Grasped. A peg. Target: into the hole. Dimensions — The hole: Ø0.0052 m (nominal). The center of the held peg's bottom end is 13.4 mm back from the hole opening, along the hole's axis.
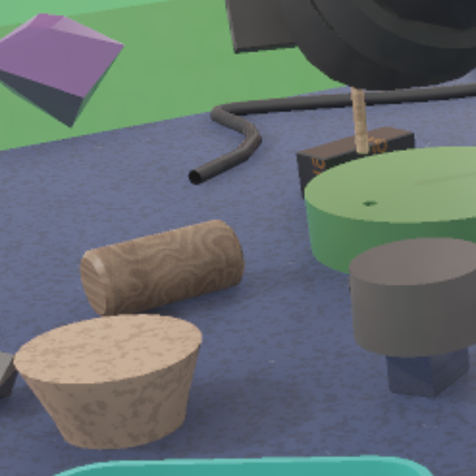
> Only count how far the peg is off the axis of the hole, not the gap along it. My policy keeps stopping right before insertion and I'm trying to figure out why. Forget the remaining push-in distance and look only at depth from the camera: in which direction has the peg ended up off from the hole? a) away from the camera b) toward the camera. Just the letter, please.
a
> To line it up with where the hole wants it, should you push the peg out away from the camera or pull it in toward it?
Pull in
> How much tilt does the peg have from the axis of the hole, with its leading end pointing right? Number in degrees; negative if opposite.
-1.4
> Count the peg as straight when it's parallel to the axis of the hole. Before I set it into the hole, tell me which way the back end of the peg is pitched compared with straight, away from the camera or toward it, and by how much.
Away from the camera by 10.2°
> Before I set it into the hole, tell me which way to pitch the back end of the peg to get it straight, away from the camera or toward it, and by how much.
Toward the camera by 10.2°
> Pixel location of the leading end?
(363, 153)
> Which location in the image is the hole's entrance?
(369, 203)
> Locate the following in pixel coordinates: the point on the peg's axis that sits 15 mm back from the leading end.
(359, 109)
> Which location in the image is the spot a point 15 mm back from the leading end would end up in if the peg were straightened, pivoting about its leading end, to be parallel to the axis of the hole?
(358, 110)
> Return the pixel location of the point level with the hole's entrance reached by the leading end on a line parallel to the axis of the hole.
(367, 190)
